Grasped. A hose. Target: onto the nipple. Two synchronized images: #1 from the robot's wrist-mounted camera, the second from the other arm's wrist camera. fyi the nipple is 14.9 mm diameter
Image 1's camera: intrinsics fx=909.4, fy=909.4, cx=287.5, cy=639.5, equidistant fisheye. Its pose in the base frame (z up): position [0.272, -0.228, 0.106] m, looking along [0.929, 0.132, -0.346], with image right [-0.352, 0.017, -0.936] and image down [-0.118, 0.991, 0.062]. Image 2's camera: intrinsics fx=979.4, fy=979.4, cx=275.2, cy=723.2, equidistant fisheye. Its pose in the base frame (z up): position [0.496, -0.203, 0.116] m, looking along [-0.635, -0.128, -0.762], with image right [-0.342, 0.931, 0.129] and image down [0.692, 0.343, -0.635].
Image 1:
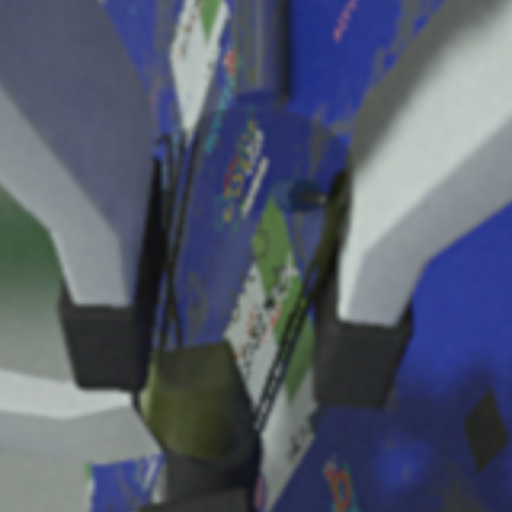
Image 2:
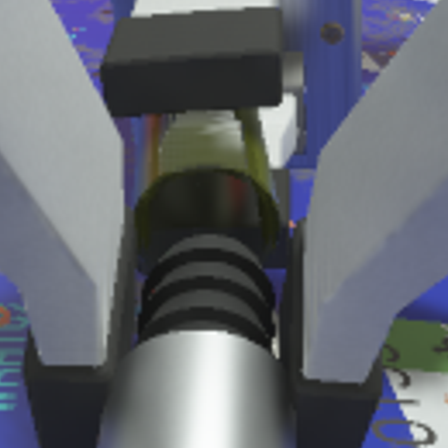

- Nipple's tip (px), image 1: [216, 433]
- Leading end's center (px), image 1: [205, 405]
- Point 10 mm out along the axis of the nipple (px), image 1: [219, 400]
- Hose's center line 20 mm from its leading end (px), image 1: [228, 315]
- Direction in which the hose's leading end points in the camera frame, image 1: [-0.21, 0.31, 0.92]
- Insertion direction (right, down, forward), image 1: [-0.11, 0.24, 0.96]
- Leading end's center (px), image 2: [205, 229]
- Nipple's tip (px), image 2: [210, 275]
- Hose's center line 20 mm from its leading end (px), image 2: [202, 163]
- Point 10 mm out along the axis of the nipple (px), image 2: [213, 228]
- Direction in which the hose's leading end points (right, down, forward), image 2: [0.08, 0.83, -0.55]
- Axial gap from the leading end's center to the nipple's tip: 7.1 mm
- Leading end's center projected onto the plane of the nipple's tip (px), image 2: [202, 262]
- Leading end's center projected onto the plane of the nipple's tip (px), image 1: [203, 428]
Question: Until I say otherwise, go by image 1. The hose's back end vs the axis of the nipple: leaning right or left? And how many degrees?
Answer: 6 degrees right
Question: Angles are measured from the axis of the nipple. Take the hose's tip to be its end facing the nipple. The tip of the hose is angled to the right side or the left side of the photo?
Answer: It is angled to the left side.
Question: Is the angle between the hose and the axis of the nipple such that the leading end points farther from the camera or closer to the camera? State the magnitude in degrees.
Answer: 5 degrees closer
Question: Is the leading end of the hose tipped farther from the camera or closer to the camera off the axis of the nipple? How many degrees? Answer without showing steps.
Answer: 5 degrees closer
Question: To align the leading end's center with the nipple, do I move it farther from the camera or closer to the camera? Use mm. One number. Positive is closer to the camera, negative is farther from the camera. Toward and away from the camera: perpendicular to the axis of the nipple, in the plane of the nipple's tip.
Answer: +0.6
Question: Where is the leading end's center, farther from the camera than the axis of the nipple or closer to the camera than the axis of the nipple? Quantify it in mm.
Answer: 0.6 mm farther
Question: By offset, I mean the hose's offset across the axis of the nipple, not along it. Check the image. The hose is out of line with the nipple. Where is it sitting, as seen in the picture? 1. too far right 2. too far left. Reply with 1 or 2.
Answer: 2
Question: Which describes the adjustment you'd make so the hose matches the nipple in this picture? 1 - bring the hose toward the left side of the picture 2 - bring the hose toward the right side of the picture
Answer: 2
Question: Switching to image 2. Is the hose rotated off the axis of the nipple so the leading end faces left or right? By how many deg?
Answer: 4 degrees right
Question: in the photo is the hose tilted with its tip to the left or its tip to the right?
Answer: right
